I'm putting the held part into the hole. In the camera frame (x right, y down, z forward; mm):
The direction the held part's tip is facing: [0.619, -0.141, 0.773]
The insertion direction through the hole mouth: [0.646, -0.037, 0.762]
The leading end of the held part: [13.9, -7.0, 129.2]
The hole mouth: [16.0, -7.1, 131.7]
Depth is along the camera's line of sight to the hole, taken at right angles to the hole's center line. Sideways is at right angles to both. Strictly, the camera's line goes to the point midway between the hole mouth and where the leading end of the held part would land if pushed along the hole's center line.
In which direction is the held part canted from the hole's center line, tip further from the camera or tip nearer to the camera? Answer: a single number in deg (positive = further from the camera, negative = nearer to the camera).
2

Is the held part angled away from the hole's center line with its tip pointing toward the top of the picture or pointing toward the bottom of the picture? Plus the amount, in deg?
up, 6°

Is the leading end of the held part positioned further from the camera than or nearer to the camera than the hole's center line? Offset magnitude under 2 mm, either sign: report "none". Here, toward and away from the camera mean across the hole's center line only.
none
